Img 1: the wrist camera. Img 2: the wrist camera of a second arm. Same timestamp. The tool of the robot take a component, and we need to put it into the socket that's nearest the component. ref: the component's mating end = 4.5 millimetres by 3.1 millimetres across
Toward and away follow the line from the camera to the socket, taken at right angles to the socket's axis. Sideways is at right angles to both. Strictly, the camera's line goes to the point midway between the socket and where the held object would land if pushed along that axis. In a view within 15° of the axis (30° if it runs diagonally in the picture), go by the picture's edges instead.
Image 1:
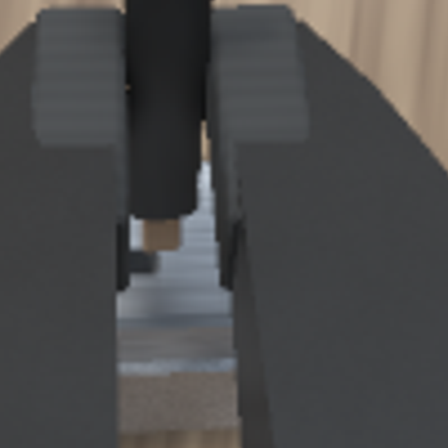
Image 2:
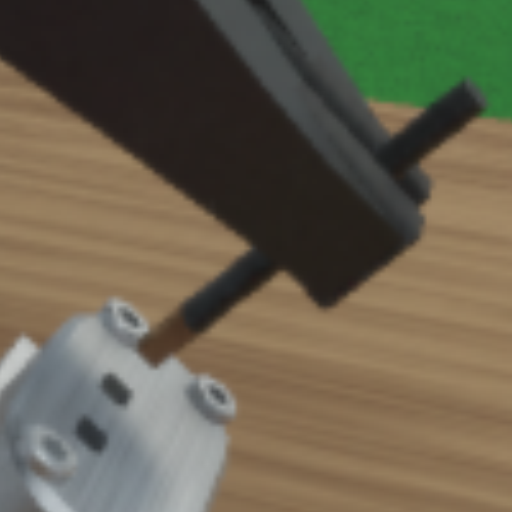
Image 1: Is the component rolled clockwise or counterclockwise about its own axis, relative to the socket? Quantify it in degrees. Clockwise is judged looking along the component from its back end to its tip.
Can't tell exactly from this view: probably between 5° clockwise and 24° counterclockwise. A closer look or another angle would help.
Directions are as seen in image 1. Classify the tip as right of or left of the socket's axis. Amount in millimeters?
Right, 2 mm
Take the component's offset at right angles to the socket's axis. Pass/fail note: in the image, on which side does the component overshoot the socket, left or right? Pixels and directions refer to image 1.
Right
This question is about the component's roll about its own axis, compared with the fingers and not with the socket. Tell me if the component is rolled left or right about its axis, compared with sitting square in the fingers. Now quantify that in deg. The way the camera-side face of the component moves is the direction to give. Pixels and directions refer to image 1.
Can't tell exactly from this view: somewhere between 19° left and 10° right. A closer look or another angle would help.
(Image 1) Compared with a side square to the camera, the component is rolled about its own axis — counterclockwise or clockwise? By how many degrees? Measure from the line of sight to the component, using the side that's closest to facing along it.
Can't tell exactly from this view: probably between 17° clockwise and 16° counterclockwise. I'd look again from closer, or from another side.
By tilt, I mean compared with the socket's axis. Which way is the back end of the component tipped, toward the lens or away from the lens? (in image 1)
Away from the lens
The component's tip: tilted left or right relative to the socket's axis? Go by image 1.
Right
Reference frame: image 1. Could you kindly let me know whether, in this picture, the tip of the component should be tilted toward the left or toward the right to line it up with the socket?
The tip should be tilted toward the left.
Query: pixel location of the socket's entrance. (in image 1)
x=139, y=261
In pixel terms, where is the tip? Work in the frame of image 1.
x=160, y=241
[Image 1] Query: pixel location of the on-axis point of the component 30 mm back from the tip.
x=166, y=64
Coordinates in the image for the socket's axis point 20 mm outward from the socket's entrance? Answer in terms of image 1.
x=157, y=177
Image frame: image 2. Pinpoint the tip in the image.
x=146, y=354
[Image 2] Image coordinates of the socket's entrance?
x=116, y=389
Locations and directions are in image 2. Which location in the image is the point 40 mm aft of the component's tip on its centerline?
x=449, y=114
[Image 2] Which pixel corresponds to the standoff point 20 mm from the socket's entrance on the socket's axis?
x=238, y=265
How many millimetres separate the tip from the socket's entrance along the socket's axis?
6 mm
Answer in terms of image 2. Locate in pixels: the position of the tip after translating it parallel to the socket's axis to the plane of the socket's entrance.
x=109, y=392
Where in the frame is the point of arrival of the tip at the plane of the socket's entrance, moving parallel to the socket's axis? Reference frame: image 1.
x=154, y=265
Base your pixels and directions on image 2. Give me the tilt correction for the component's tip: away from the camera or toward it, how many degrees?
Away from the camera, 6°
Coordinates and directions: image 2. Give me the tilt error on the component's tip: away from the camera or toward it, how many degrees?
Toward the camera, 6°
